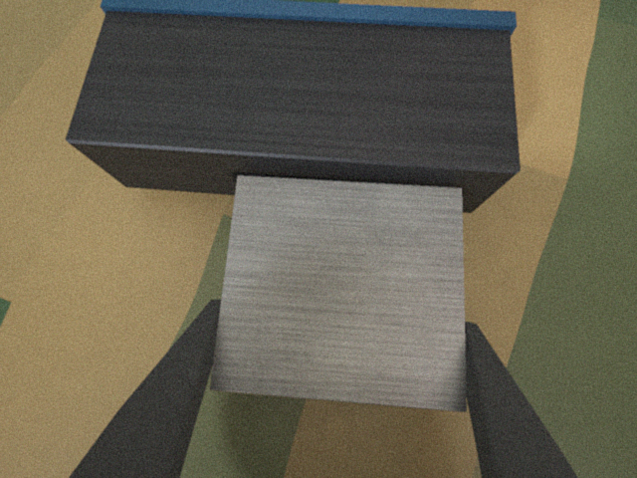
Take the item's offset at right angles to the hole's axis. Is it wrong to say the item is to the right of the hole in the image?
No
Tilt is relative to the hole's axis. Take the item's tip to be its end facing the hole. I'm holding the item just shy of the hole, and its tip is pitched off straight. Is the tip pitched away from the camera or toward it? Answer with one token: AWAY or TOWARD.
TOWARD
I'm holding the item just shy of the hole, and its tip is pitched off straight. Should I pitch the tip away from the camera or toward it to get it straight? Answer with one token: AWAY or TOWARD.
AWAY
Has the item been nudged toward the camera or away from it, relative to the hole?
Toward it
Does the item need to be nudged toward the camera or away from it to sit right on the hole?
Away from it
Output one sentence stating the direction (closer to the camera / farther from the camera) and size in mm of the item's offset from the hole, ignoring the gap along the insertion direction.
The item is 4.9 mm closer to the camera.
